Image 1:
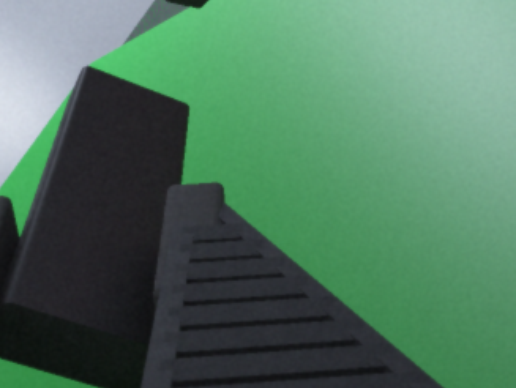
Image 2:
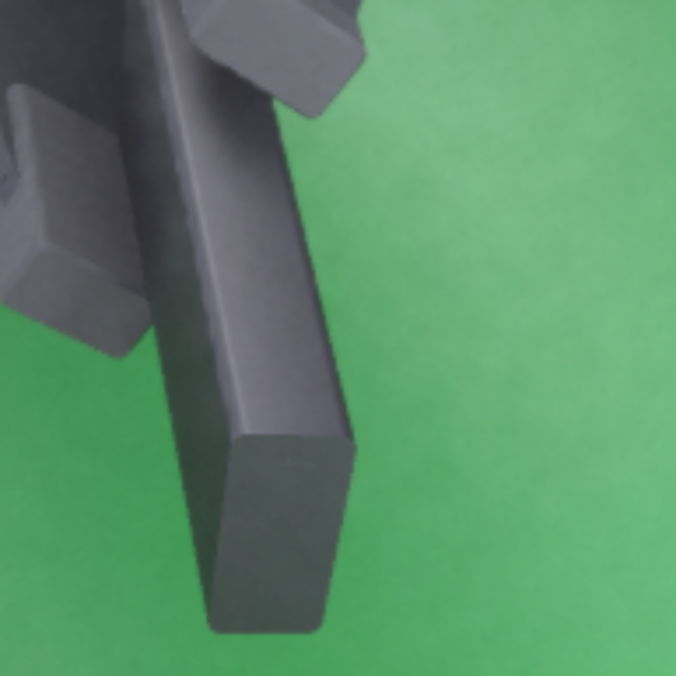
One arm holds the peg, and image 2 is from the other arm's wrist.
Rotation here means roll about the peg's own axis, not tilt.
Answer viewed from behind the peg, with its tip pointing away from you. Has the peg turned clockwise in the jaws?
Yes
